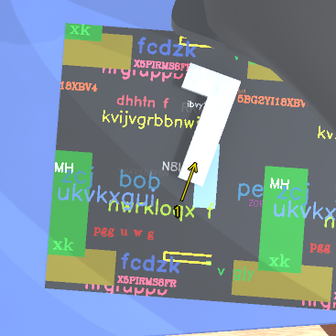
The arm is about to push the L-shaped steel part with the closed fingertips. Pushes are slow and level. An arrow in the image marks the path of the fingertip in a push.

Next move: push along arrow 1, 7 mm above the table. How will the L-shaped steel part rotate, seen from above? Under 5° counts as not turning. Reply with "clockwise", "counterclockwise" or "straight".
straight
